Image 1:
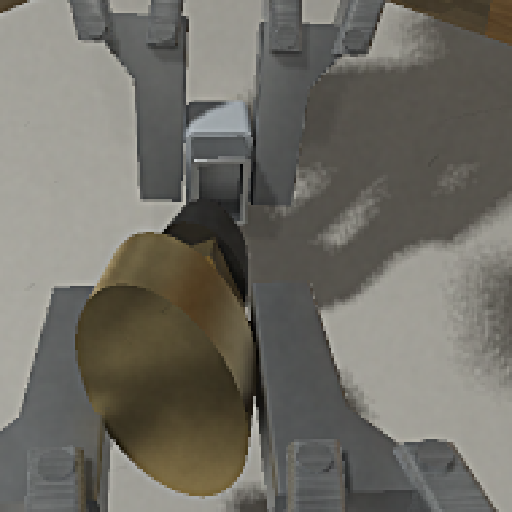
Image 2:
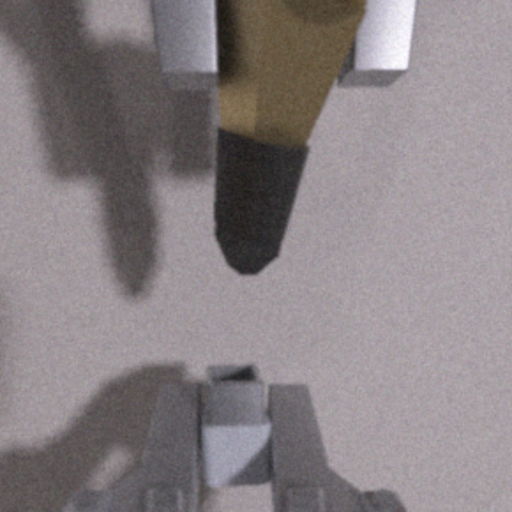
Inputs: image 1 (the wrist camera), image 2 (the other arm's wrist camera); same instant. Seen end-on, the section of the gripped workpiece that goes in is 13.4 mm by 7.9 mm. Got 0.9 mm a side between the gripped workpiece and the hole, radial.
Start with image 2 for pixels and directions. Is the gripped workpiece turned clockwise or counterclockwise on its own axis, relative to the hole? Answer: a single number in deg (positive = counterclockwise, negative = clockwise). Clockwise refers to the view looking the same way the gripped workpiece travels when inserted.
24
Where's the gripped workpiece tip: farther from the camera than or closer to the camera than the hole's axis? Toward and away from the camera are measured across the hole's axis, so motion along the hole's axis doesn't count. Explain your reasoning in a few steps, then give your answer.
Image 2: tip at (241, 270), hole at (233, 373)
Image 1: tip at (216, 228), hole at (220, 194)
Let g be the gap along the axis, d the offset away from image 2's camera, and s the offset to the right in image 2
s ≈ 2.4 mm
In image 2 it looks 20.9 mm out along the axis: 0.97 g + 0.24 d = 20.9
In image 1 it looks 6.7 mm out along the axis: 0.56 g + 0.82 d - 0.12 s = 6.7
Solving: g = 23.4 mm, d = -7.5 mm
Answer: closer
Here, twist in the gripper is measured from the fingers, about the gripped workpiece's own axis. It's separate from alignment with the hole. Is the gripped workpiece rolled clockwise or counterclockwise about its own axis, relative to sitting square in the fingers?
counterclockwise
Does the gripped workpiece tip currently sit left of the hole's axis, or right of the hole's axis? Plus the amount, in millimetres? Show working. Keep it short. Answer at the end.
Tip at (241, 270), hole at (233, 373)
Gap along the axis ≈ 23.4 mm
Pushed straight in, it lands at (243, 380)
Its miss has a component of 10.6 px right
Scale that way ≈ 4.43 px/mm
Offset = 10.6 / 4.43 = 2.4 mm
Answer: 2.4 mm right
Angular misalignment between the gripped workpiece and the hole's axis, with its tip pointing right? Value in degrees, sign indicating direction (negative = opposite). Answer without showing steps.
-10
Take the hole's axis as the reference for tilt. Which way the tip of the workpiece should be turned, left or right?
It should be turned to the right.
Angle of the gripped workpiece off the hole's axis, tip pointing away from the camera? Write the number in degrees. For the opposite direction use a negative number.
14
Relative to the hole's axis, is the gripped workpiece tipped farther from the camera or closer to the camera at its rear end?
closer
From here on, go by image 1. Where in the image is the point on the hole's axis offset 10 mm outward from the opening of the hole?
(222, 219)
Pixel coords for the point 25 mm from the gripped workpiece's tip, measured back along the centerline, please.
(200, 280)
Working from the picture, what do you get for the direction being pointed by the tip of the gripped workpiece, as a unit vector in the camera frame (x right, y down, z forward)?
[0.11, -0.46, 0.88]
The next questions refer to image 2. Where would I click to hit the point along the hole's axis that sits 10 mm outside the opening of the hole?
(231, 330)
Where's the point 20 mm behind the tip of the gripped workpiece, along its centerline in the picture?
(258, 163)
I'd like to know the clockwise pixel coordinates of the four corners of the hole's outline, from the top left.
(211, 366), (251, 364), (257, 380), (212, 382)
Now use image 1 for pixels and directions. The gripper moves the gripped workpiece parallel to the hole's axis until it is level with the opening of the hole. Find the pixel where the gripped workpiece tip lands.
(211, 165)
